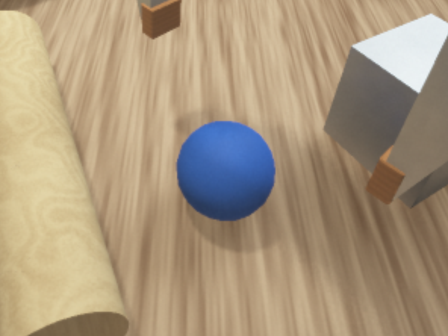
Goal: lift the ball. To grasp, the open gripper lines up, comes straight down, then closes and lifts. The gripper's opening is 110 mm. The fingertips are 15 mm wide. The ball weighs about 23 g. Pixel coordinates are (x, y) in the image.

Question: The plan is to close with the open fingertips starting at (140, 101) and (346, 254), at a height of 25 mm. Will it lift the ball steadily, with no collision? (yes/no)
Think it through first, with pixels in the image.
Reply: Way in: clear.
The fingers overlap it by 17 mm from their tips.
Width at the pads: 40 mm
Once gripped, the pads press on it about 10° from head-on.
Weight: about 23 g
Center of mass: (225, 169), 1 mm horizontally from the middle of where it's gripped
The pads can hold that.
Answer: yes
